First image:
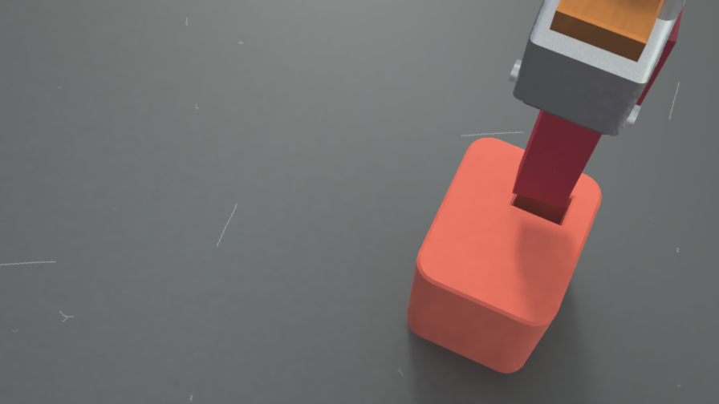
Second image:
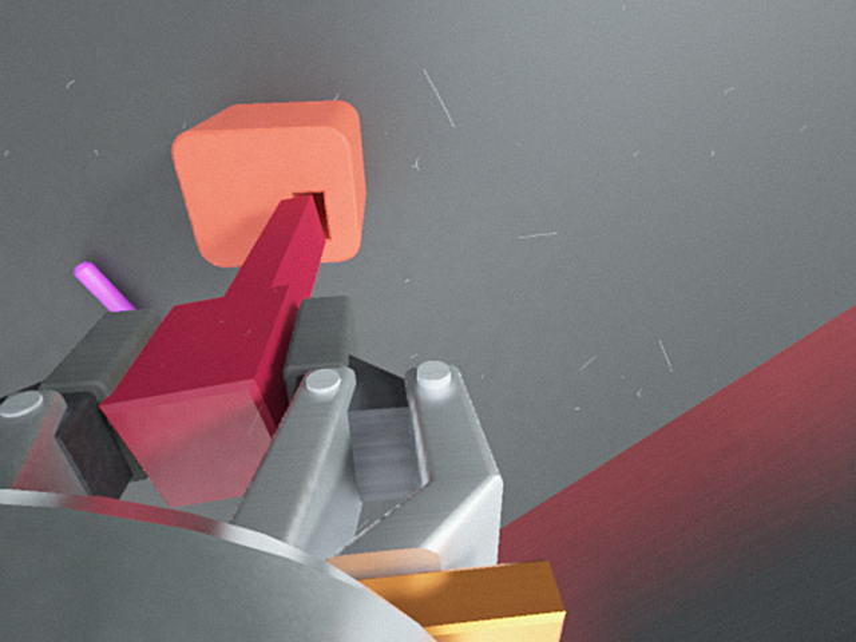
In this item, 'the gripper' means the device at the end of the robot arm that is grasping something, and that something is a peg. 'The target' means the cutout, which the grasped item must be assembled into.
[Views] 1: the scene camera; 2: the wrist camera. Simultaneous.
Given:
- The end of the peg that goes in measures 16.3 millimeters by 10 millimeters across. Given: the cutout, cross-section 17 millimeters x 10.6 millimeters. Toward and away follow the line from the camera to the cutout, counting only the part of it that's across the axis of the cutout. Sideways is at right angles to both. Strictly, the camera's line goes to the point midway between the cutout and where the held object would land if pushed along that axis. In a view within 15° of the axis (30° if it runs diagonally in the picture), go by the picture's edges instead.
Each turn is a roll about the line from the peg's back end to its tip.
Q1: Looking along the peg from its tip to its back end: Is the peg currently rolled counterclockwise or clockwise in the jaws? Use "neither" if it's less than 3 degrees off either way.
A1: clockwise

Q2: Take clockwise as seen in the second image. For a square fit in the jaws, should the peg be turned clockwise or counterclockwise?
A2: clockwise
